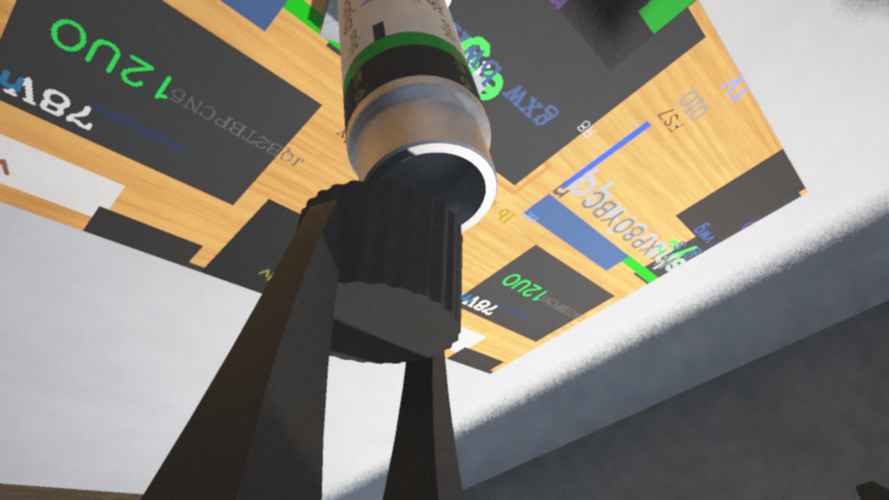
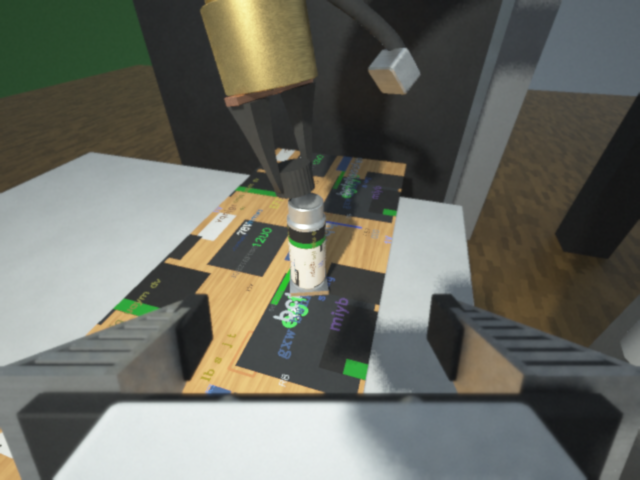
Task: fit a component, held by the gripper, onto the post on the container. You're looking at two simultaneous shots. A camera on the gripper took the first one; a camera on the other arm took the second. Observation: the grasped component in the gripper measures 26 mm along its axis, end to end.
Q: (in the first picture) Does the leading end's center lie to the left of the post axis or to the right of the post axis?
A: Left
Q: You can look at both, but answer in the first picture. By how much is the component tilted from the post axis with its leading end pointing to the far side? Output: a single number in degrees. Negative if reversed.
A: -5
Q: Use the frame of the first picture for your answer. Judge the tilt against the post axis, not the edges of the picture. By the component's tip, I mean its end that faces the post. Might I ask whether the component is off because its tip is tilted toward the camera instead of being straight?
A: Yes
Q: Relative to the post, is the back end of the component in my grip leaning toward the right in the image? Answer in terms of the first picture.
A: No
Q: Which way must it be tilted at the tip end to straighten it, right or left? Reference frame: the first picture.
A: left
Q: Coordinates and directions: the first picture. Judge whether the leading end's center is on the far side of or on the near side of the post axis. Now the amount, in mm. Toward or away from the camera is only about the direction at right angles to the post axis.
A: 3.8 mm to the far side
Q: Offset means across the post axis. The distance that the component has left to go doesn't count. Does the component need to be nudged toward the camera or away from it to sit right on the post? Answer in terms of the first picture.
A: Toward it
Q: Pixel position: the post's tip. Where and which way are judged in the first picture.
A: (430, 197)
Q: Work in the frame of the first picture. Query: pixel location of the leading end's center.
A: (381, 234)
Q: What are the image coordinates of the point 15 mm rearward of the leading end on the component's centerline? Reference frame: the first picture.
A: (375, 286)
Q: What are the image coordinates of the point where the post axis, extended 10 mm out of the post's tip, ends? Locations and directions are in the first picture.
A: (436, 226)
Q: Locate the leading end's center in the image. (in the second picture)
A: (295, 190)
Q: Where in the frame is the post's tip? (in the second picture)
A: (305, 200)
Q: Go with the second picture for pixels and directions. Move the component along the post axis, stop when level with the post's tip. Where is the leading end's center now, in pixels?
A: (295, 195)
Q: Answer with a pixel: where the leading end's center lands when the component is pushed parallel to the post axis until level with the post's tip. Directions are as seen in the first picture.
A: (379, 215)
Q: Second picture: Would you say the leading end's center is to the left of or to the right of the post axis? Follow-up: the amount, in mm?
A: 9.6 mm left
